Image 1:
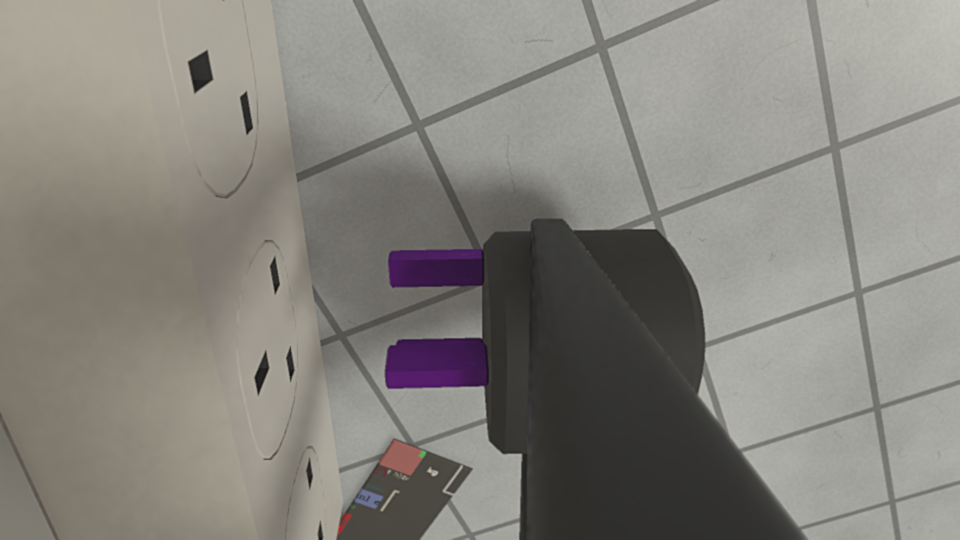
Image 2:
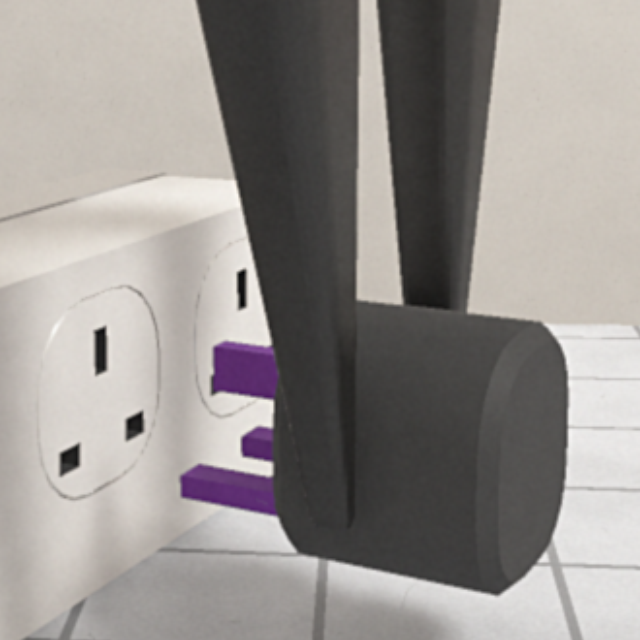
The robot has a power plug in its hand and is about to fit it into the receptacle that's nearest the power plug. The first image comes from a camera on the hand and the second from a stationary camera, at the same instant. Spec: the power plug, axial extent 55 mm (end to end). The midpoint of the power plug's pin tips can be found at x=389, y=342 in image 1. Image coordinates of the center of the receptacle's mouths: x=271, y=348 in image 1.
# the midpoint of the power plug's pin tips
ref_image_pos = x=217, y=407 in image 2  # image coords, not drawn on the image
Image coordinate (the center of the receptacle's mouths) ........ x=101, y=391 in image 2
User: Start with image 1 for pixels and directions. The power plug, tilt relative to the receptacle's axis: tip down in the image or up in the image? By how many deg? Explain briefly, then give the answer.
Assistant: Tip at x=389, y=342
50 mm back along its center line: x=642, y=336
If it were straight, that would be at x=643, y=337
The difference has a component of 1.5 px up in the image
At about 5.08 px/mm, that's 1.5 / 5.08 = 0.3 mm
Its back end leans asin(0.3 / 50) = 0° that way
Answer: 0°
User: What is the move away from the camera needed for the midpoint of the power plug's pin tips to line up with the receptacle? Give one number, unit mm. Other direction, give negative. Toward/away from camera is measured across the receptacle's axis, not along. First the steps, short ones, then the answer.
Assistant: Image 1: tip at x=389, y=342, receptacle at x=271, y=348
Image 2: tip at x=217, y=407, receptacle at x=101, y=391
Let g be the gap along the axis, d the offset away from image 1's camera, and s the offset downward in image 1
s ≈ -0.8 mm
In image 1 it looks 21.9 mm out along the axis: 0.96 g + 0.27 d = 21.9
In image 2 it looks -0.3 mm across the axis (down is positive): 0.96 d - 0.28 s = -0.3
Solving: g = 23.0 mm, d = -0.5 mm
Answer: 0.5
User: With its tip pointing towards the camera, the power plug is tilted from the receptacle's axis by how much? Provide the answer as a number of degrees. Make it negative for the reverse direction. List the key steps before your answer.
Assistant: If it were straight, the power plug would be seen about 84° from end-on
It's seen about 84° from end-on
Its back end leans 84 - 84 = 0°
Answer: 0
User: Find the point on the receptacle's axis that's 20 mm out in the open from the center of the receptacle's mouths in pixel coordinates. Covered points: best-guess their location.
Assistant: x=374, y=346
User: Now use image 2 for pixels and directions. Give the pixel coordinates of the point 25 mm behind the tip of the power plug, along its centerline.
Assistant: x=352, y=429
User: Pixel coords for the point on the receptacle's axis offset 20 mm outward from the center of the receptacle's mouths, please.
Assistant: x=200, y=406
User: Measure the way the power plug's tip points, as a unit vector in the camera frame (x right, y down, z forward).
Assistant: [-0.84, -0.08, 0.54]
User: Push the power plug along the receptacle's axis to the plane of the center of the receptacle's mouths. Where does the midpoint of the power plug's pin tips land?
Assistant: x=104, y=390
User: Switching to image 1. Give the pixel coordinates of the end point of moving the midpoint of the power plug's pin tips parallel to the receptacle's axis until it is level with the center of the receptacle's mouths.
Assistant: x=271, y=344
